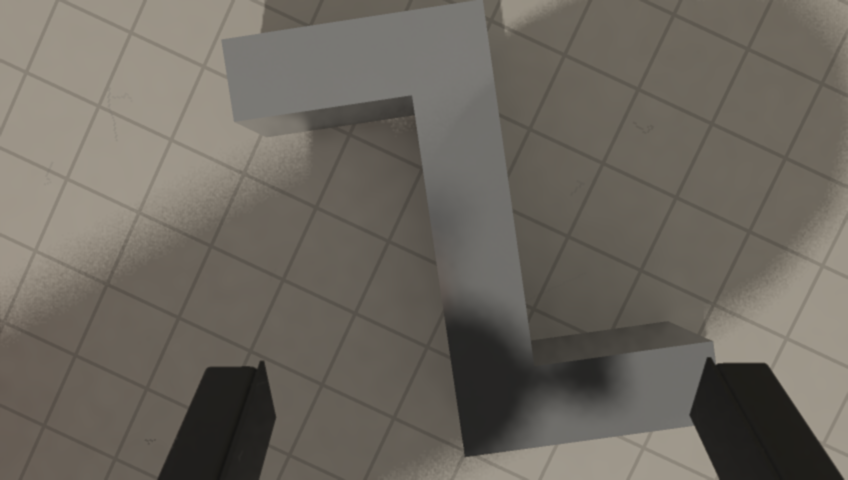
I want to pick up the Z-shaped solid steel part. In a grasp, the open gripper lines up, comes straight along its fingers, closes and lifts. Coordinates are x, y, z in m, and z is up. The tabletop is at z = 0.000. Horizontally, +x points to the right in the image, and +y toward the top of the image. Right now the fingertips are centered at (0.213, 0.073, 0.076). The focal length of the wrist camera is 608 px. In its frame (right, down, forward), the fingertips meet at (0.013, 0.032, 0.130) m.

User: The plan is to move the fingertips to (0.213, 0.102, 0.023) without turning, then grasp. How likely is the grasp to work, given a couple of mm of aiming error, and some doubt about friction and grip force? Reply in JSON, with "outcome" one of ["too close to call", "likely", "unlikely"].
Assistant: {"outcome": "too close to call"}

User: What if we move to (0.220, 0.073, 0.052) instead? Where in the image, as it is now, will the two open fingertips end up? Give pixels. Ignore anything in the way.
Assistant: (324, 363) and (685, 360)

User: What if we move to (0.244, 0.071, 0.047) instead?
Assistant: (417, 368) and (769, 365)

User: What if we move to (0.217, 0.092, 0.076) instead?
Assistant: (289, 302) and (719, 298)

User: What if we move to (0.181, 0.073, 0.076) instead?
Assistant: (126, 388) and (549, 385)
